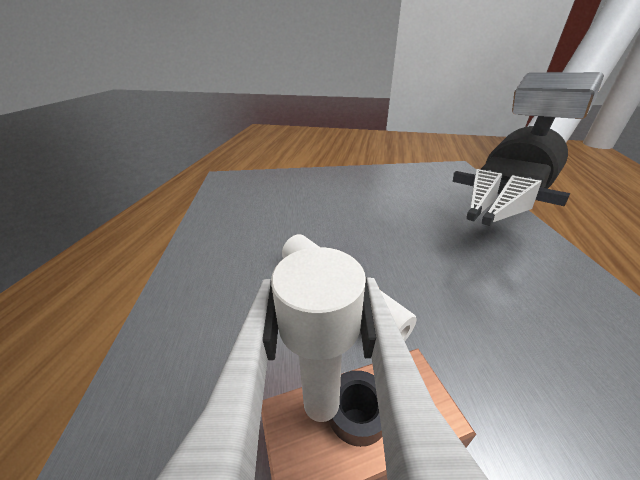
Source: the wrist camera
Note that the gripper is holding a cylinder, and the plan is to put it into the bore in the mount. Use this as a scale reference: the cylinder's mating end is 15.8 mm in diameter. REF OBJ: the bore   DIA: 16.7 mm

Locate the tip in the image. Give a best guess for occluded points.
(321, 402)
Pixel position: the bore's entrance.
(359, 400)
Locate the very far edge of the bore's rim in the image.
(359, 382)
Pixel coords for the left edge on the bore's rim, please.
(341, 398)
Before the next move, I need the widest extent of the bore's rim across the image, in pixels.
39
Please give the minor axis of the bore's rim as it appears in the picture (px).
36
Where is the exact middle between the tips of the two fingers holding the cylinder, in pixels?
(319, 287)
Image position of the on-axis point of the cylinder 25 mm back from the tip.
(320, 372)
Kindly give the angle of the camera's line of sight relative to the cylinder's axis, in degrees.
24.7
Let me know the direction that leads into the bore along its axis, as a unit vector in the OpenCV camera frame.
[0.01, 0.80, 0.60]
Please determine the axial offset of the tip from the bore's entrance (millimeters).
1.0
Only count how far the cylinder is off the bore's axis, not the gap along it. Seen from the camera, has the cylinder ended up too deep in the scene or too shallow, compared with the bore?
Too shallow
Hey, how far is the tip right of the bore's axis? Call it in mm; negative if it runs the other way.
-16.9
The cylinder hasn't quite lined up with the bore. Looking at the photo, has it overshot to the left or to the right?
It has overshot to the left.
